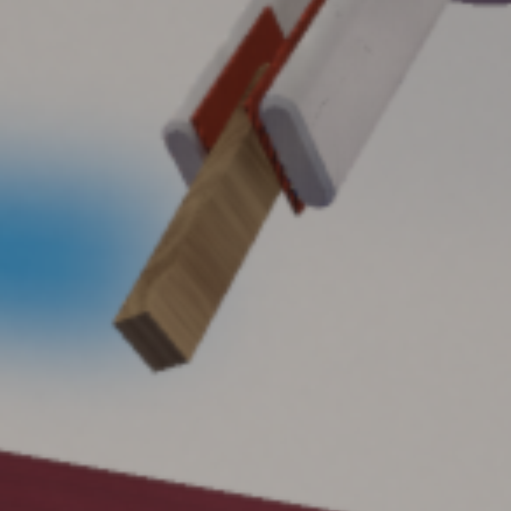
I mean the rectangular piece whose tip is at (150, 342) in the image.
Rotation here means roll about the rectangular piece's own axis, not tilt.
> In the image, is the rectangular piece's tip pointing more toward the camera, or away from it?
Toward
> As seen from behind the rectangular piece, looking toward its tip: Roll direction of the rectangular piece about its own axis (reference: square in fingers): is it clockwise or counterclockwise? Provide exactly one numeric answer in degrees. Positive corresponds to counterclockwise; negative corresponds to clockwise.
-9
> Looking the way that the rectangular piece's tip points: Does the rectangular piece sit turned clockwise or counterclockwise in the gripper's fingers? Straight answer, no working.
Clockwise
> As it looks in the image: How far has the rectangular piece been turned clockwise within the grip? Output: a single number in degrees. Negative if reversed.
-9
